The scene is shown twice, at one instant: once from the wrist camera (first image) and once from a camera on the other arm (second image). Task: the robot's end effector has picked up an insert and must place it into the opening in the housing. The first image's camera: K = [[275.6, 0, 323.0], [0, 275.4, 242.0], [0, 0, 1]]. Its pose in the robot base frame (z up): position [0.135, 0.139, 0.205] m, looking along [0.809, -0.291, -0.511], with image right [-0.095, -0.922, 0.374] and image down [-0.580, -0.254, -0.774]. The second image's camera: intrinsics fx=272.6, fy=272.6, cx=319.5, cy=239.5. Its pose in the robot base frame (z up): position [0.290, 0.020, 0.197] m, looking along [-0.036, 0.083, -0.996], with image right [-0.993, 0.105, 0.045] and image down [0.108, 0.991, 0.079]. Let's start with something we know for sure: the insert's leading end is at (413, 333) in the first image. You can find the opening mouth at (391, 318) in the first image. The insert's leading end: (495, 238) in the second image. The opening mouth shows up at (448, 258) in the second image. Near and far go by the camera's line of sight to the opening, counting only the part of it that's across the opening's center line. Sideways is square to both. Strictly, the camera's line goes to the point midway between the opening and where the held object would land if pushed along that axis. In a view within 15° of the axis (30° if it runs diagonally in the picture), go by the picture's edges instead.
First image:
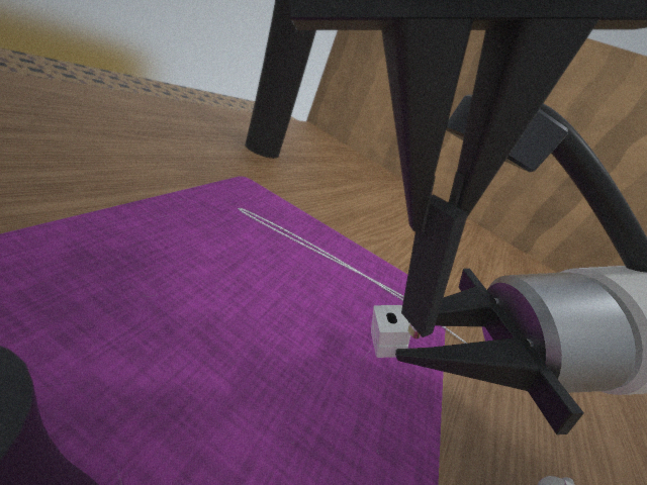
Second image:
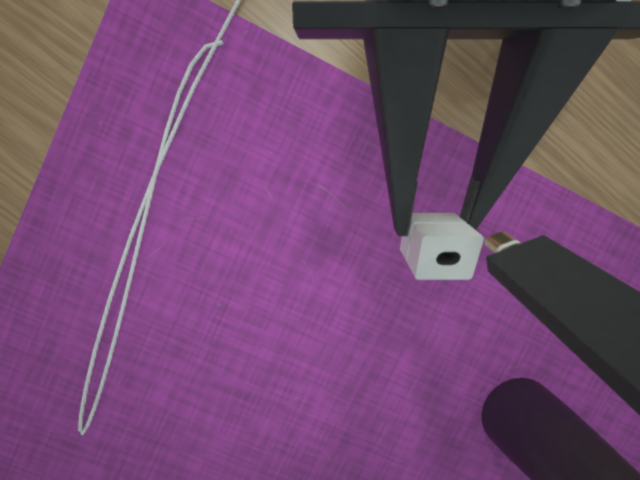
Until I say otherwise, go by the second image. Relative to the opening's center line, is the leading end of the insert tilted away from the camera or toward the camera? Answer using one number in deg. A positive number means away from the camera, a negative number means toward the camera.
-6

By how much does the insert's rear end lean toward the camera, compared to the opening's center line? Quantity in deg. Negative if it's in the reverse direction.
-6

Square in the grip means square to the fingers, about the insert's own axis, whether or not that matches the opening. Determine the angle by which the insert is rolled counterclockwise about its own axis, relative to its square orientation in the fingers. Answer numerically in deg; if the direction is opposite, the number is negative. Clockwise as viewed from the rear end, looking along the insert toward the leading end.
23

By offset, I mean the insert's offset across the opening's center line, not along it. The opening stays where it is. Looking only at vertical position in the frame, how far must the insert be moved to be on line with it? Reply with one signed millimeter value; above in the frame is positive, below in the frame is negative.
-15.8 mm

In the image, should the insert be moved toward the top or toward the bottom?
Bottom

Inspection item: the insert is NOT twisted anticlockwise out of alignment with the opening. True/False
False

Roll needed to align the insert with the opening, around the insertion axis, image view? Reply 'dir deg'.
cw 23

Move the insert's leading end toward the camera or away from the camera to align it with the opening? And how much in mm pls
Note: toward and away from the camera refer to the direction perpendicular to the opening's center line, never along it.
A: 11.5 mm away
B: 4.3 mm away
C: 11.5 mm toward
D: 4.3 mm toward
D

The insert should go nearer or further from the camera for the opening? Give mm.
Nearer, 4.3 mm.
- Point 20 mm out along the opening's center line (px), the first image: (396, 292)
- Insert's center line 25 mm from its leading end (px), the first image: (420, 303)
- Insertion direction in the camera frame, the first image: [0.00, 0.86, 0.51]
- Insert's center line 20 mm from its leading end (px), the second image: (540, 272)
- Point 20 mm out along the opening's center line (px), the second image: (476, 292)
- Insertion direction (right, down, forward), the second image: [0.00, -0.45, 0.89]
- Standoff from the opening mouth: 1.9 mm
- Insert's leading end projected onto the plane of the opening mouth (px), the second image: (492, 236)
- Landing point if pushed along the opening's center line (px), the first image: (413, 335)
